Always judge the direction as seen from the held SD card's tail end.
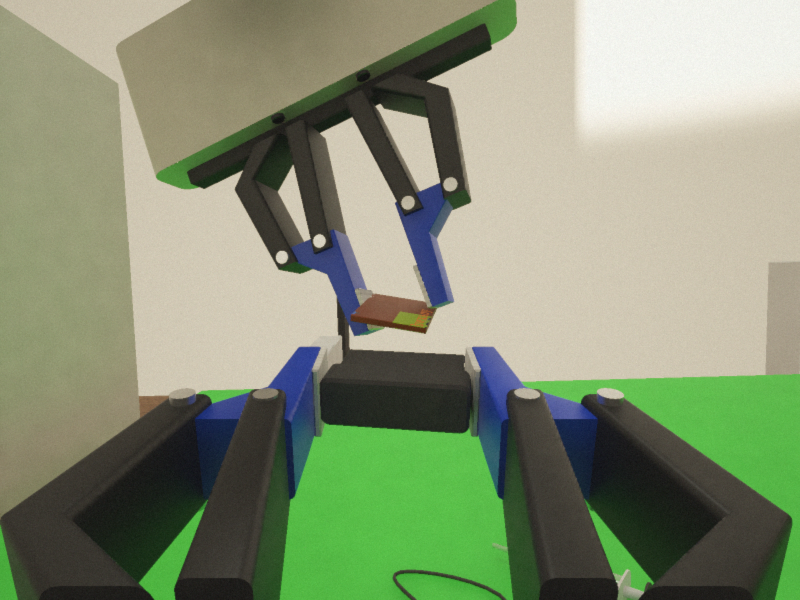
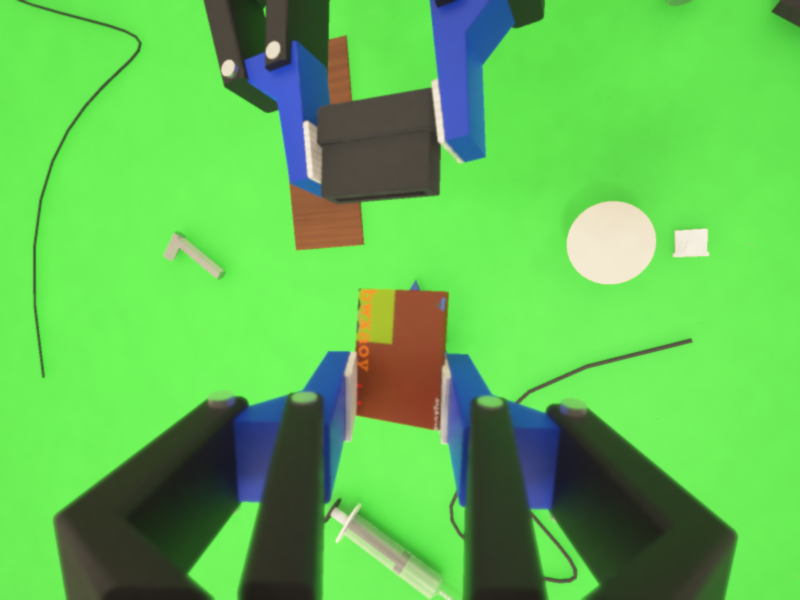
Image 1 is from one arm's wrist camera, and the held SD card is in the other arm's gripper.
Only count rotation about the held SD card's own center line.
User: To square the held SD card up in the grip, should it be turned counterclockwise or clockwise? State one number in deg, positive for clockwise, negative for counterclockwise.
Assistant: 30
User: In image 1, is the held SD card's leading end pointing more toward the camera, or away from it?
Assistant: toward
